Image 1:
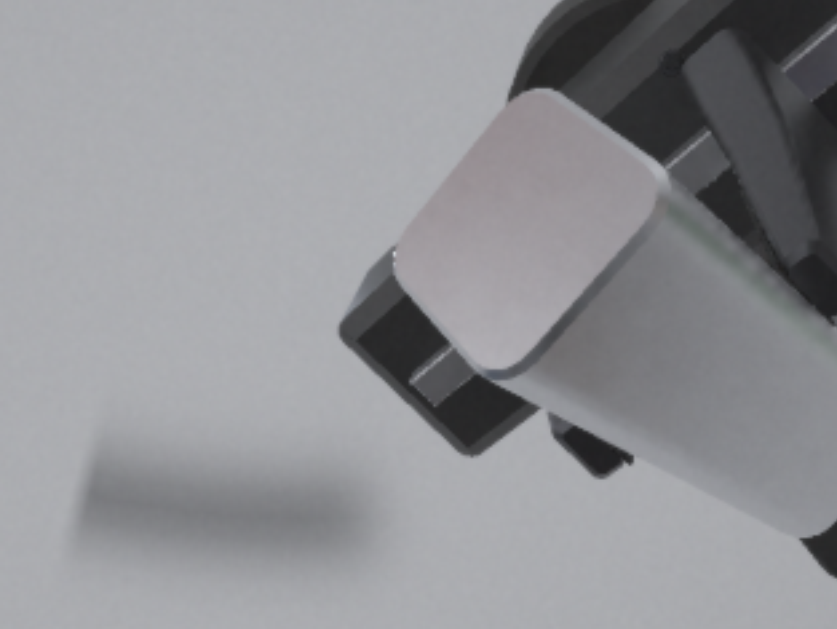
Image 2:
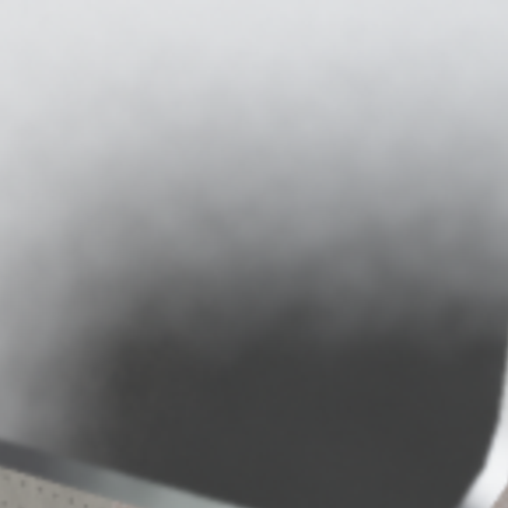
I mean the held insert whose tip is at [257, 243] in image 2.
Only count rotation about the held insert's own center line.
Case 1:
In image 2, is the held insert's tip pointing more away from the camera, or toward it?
away

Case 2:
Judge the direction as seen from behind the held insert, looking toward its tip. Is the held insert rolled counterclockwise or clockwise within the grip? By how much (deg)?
clockwise, 14°

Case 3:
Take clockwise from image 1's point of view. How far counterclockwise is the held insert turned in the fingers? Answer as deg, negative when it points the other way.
14
